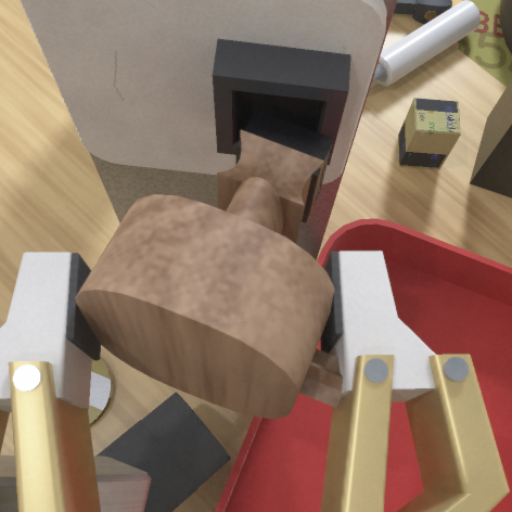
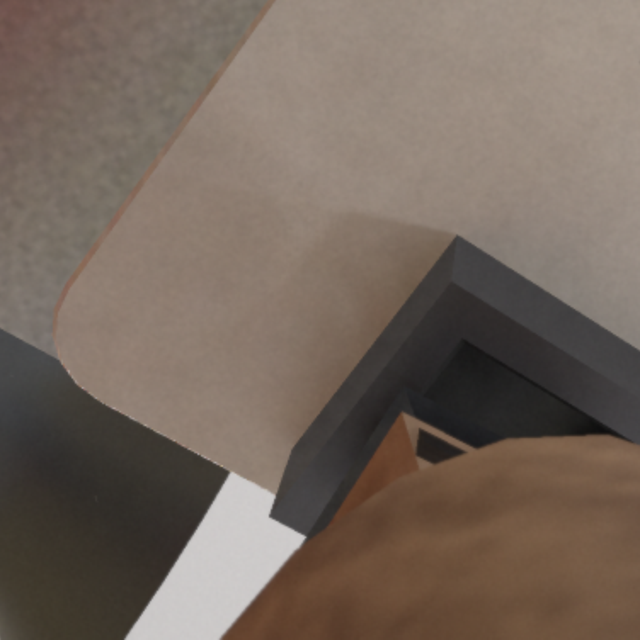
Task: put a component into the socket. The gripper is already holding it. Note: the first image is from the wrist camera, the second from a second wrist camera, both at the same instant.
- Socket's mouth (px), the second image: (488, 476)
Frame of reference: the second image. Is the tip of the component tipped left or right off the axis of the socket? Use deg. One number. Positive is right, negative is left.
-14
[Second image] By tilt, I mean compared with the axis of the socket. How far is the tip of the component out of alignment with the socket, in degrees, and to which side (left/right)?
14 degrees, left
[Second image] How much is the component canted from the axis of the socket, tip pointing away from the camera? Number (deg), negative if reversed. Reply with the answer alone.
11
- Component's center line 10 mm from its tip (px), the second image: (451, 587)
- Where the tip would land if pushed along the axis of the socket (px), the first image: (292, 135)
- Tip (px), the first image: (290, 150)
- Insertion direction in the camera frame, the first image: [0.08, -0.95, 0.31]
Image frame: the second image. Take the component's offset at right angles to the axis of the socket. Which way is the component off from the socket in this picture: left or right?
left
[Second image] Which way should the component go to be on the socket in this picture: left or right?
right
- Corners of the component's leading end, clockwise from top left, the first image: (258, 110), (332, 137), (320, 185), (254, 161)
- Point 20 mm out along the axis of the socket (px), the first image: (269, 200)
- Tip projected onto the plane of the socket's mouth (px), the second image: (432, 488)
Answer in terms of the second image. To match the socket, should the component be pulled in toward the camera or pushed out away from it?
Pulled in
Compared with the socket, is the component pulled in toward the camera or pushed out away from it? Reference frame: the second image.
Pushed out
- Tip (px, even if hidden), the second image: (429, 520)
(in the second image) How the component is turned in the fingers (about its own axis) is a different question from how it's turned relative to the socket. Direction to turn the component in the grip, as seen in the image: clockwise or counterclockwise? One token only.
counterclockwise
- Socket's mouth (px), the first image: (276, 124)
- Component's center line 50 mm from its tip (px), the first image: (204, 328)
